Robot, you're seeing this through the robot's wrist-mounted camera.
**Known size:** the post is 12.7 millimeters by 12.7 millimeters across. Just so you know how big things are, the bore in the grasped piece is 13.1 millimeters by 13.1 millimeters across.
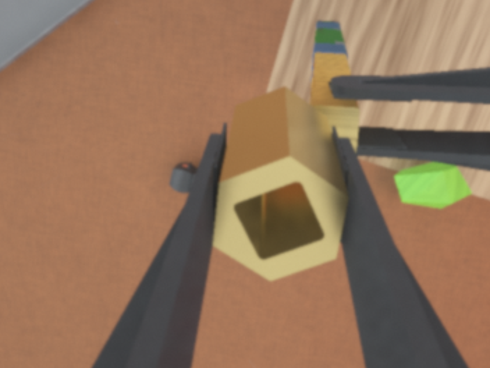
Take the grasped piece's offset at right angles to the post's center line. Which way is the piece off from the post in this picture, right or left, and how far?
Left, 13.7 mm

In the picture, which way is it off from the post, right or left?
left

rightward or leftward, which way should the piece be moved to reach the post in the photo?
rightward

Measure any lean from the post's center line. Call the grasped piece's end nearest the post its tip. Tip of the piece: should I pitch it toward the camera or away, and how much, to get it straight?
Away, 4°

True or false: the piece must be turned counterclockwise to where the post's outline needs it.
False

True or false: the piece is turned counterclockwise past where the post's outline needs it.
True

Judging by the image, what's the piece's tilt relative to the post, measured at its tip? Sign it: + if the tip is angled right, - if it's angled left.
-6°

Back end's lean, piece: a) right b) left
a

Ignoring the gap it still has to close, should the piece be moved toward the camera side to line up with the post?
Yes

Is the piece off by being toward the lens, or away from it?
Away from the lens, 2.2 mm.
